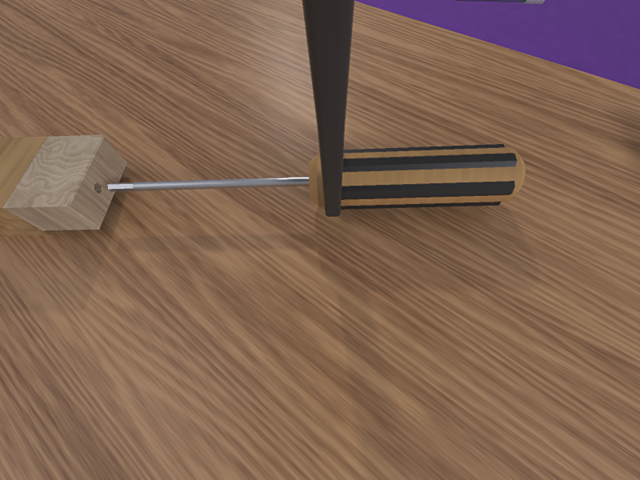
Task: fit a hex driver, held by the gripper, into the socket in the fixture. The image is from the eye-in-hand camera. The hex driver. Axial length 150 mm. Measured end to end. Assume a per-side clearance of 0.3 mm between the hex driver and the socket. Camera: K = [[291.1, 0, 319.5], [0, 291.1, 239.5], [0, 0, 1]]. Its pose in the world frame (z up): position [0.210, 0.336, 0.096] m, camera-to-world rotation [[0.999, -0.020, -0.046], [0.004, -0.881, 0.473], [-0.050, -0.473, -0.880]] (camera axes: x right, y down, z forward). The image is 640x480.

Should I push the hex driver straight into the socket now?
Yes. It's lined up and straight, so guide it straight in.
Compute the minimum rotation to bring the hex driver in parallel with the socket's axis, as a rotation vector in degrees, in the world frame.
[0, 0, 0]
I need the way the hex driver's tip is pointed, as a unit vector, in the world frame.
[-1.00, 0.00, 0.00]
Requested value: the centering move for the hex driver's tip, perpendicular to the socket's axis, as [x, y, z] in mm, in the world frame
[0.0, 0.0, -0.3]
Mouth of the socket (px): (98, 188)
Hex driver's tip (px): (110, 187)
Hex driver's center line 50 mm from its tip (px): (239, 183)
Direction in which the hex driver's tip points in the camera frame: [-1.00, 0.02, 0.05]
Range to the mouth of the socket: 14.2 cm
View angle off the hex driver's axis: 52 degrees
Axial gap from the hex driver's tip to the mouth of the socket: 4.7 mm
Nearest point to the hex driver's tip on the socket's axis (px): (110, 187)
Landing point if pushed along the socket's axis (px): (98, 187)
